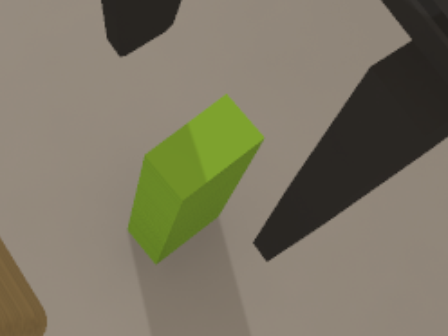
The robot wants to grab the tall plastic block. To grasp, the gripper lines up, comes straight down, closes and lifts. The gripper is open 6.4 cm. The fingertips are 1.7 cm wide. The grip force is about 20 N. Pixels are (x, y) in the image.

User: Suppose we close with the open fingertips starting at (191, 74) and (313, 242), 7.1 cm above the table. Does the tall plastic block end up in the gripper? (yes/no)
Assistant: yes
